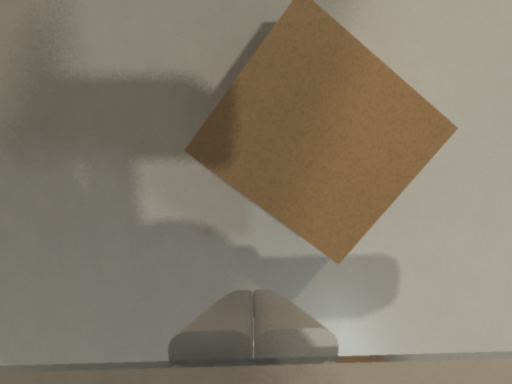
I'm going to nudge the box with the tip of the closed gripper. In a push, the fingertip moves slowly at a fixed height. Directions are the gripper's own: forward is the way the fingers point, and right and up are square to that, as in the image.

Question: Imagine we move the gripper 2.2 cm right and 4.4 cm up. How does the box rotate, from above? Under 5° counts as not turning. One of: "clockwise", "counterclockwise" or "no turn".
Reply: counterclockwise

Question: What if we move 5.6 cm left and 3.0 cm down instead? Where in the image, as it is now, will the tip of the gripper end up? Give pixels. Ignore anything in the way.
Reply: (108, 371)

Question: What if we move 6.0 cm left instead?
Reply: (88, 301)
